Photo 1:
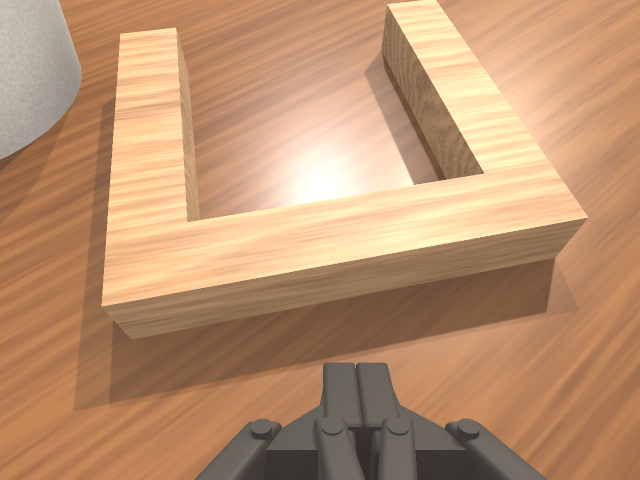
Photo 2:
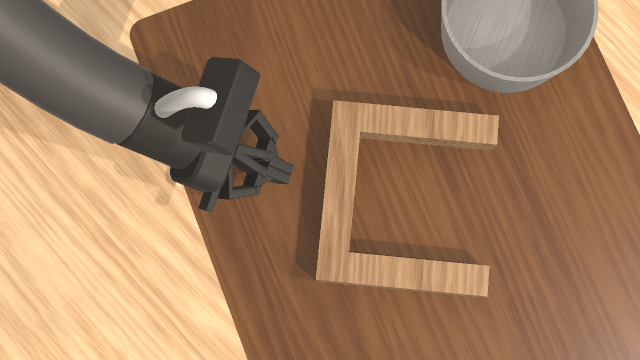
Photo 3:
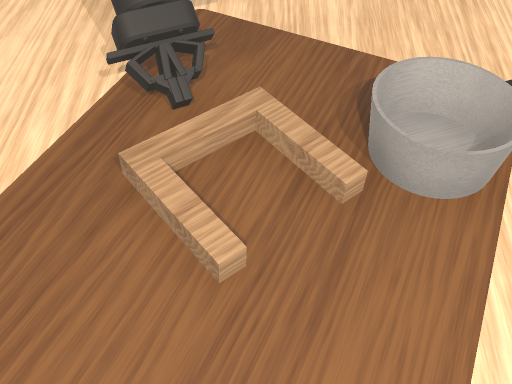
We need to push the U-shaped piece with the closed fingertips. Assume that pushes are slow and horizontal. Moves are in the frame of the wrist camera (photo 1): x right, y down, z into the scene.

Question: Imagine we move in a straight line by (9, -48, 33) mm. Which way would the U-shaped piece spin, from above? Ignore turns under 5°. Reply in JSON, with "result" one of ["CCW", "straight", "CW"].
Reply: {"result": "CCW"}

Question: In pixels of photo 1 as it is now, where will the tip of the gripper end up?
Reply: (373, 225)

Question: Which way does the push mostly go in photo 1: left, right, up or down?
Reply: up

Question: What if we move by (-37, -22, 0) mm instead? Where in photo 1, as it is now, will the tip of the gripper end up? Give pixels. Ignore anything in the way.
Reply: (221, 314)
